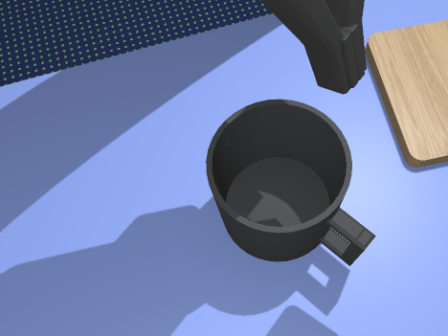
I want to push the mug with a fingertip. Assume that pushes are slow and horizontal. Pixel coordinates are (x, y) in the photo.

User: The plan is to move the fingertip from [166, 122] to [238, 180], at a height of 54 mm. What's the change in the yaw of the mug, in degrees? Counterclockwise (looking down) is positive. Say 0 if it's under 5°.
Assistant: 10
